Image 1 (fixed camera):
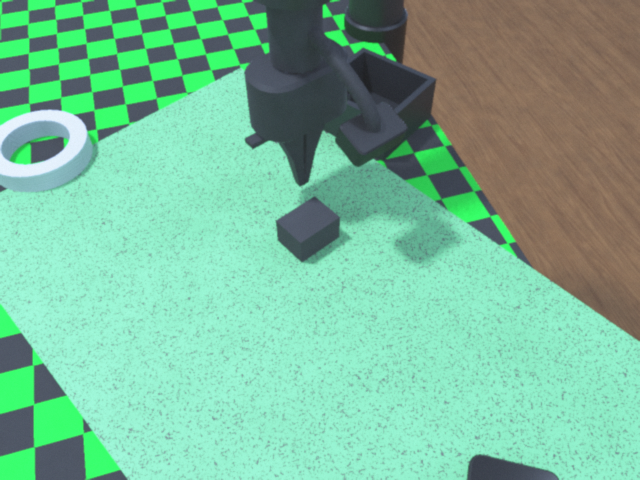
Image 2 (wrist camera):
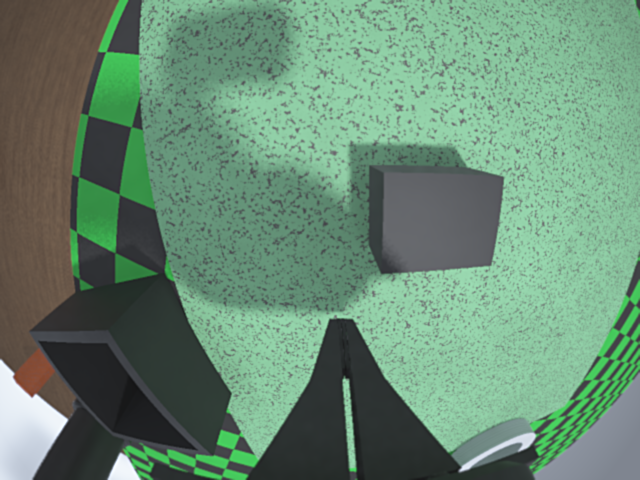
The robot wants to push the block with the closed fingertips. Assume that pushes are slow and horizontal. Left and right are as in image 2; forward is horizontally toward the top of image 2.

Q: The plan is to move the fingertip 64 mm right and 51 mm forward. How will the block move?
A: It slides, and turns counterclockwise by about 25° (seen from above).

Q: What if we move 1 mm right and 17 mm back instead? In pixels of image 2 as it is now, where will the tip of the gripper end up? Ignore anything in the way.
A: (340, 346)

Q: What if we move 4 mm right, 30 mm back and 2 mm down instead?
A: (345, 359)
